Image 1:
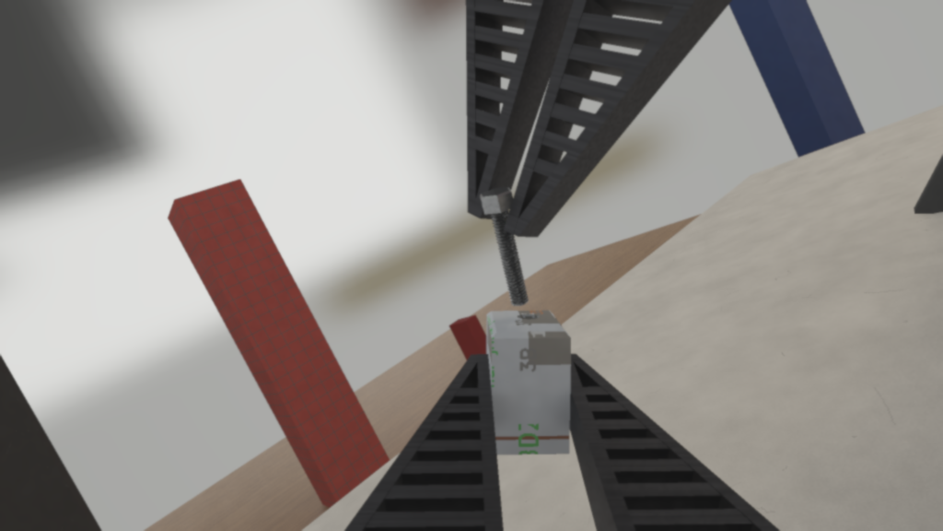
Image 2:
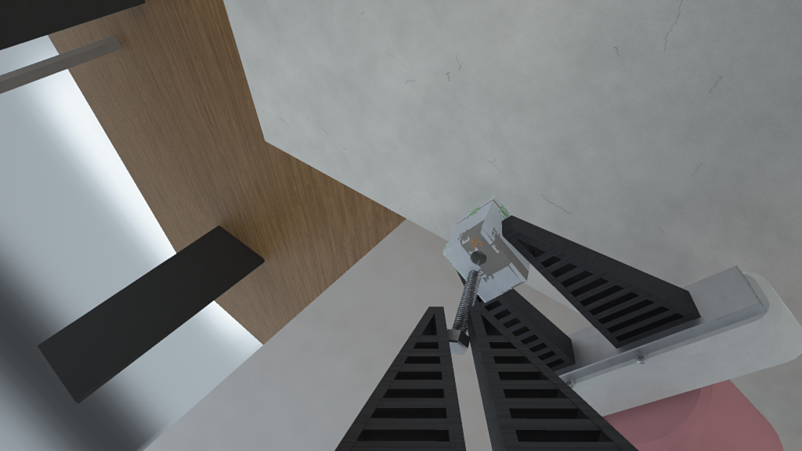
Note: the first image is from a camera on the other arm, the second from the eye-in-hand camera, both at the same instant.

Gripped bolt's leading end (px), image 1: (520, 302)
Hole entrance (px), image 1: (527, 316)
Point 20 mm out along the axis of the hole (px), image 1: (528, 245)
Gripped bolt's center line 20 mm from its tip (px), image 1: (504, 234)
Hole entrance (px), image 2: (478, 258)
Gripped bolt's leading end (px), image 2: (475, 273)
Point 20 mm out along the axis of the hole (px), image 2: (467, 287)
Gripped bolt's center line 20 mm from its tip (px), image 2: (462, 318)
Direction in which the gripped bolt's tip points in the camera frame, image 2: [0.33, -0.69, 0.65]
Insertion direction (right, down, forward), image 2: [0.34, -0.43, 0.84]
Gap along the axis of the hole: 4.7 mm
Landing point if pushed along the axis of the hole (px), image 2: (477, 267)
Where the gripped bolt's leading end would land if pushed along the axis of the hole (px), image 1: (519, 319)
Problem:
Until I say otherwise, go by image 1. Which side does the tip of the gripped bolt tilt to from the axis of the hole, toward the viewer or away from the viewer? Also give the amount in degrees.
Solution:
15° away
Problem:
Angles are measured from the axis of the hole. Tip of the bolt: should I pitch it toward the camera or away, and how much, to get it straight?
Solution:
Toward, 15°
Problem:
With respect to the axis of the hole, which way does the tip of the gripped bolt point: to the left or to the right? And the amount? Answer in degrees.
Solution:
11° right
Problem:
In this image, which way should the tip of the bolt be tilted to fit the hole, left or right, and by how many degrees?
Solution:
Left, 11 degrees
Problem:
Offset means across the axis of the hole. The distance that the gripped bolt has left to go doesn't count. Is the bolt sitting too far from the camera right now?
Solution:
No
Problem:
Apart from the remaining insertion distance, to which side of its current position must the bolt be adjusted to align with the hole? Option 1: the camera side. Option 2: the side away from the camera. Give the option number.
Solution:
2
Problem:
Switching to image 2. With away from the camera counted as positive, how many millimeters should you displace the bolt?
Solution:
-3.7 mm
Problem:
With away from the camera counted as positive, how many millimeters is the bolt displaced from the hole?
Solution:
3.7 mm
